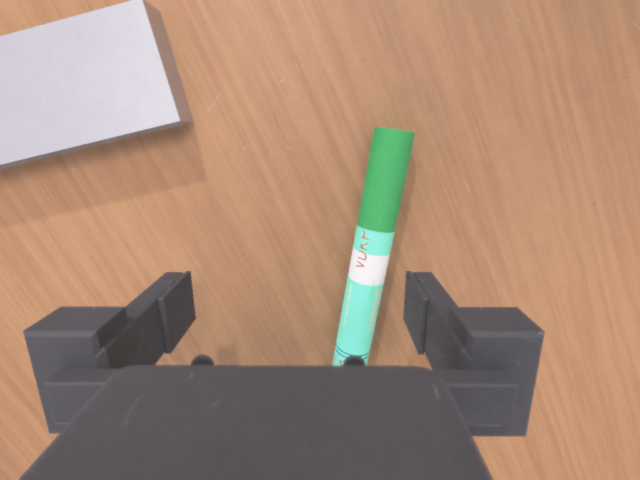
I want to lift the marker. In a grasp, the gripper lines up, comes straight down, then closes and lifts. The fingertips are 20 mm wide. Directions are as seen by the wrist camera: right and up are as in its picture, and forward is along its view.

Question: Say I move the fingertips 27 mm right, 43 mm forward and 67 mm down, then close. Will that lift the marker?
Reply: Yes.

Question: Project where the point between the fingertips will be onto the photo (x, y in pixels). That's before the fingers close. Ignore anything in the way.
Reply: [356, 415]

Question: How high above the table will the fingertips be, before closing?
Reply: 5 mm

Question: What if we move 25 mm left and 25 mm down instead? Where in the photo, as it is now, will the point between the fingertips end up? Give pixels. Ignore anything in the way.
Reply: [235, 359]

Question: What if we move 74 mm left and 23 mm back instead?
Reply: [67, 305]

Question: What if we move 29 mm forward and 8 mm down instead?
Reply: [302, 303]

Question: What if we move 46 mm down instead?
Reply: [298, 412]
